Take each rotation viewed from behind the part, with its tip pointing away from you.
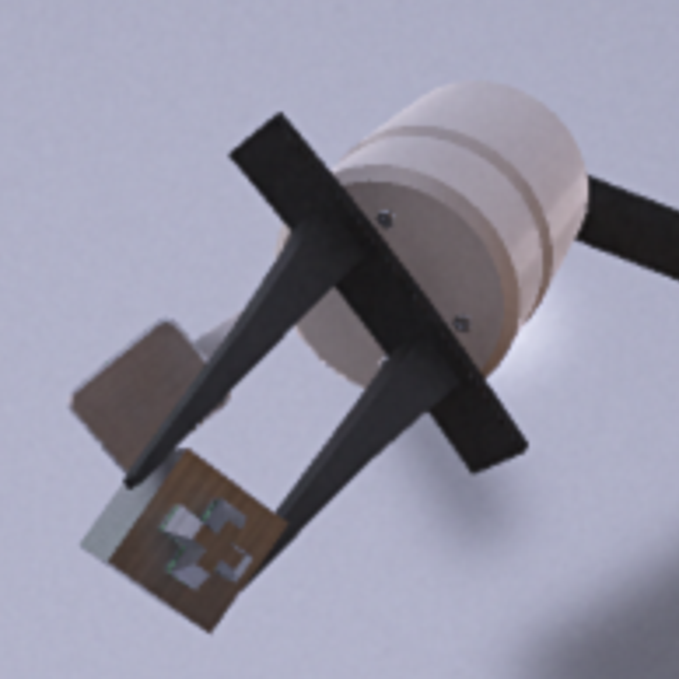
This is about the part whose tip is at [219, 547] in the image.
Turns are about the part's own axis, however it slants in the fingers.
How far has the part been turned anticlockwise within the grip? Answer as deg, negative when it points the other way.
-14
